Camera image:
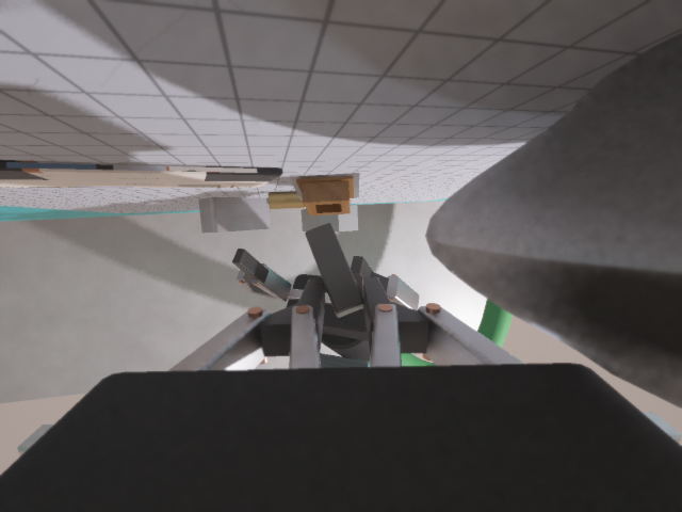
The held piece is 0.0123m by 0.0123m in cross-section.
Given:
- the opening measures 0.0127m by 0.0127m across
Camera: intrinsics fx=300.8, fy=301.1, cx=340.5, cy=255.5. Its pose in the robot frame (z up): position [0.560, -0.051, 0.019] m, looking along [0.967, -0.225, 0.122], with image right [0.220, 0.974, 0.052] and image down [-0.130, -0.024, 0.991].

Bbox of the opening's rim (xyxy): [312, 203, 342, 213]

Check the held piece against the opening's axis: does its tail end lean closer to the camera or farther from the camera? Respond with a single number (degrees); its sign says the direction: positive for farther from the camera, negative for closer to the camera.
-12

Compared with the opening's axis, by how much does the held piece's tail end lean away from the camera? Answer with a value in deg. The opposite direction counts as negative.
-12
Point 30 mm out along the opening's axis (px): [330, 272]

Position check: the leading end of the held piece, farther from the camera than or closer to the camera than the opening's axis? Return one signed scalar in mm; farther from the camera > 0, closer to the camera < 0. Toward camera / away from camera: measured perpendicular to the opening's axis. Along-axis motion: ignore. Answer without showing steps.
-3.5
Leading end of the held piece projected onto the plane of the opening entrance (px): [318, 206]

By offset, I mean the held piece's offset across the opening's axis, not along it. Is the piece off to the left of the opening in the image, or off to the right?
It's off to the left.

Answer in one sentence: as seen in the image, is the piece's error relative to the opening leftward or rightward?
Its error is leftward.
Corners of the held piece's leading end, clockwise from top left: [305, 231], [329, 222], [331, 232], [309, 241]

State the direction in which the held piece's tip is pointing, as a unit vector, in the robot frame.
[0.34, -0.41, -0.85]

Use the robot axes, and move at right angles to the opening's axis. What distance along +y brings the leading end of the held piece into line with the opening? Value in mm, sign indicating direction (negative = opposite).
3.4
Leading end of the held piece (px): [318, 232]
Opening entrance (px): [328, 208]

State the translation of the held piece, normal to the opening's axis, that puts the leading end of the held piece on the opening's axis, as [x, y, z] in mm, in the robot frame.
[4.5, 3.4, 1.1]

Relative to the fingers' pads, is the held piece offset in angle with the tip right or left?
Left

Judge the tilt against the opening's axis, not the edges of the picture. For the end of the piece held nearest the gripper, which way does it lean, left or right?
right

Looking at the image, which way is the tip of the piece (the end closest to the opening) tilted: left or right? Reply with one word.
left
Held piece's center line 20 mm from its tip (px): [334, 271]
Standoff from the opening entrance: 12.0 mm
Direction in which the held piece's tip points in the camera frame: [-0.37, -0.87, 0.32]

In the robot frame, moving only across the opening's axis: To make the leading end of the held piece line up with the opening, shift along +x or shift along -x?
+x
